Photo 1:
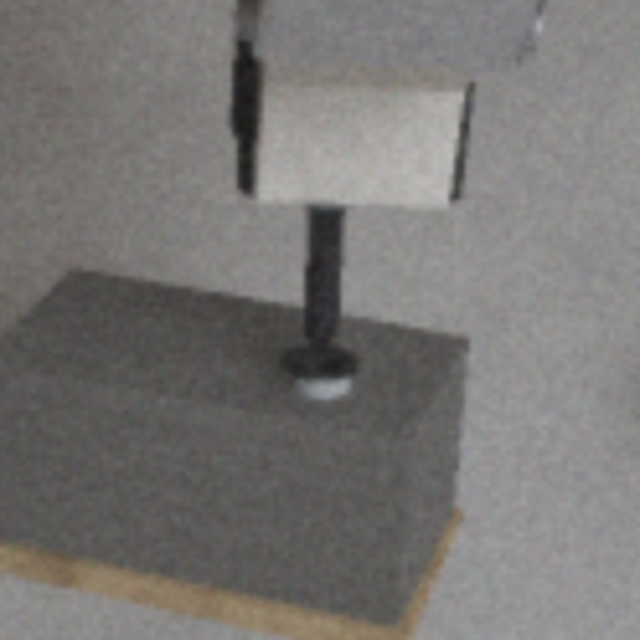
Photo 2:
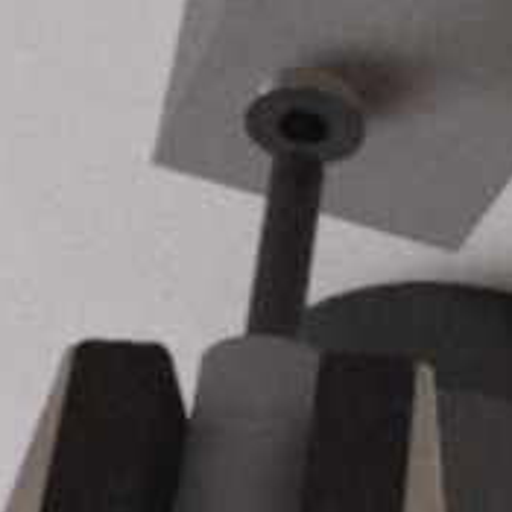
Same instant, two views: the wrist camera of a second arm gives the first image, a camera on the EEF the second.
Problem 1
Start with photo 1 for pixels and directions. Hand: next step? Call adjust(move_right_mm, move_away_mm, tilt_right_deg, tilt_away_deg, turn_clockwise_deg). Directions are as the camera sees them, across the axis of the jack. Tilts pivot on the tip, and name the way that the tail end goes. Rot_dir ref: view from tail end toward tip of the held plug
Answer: adjust(0.0, 0.0, 0, 0, 0)
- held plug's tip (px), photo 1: (320, 337)
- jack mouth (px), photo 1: (320, 362)
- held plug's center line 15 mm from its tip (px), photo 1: (325, 217)
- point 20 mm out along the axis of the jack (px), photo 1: (326, 203)
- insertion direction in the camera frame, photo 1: [-0.03, 0.80, 0.60]
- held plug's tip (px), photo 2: (299, 161)
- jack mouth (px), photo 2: (305, 127)
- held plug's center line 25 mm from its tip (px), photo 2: (253, 463)
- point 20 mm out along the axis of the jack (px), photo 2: (271, 354)
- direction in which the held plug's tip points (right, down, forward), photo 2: [0.07, -0.80, 0.60]
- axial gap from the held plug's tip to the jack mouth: 3.3 mm
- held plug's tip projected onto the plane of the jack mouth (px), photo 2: (304, 126)
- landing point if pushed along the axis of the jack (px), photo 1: (319, 363)
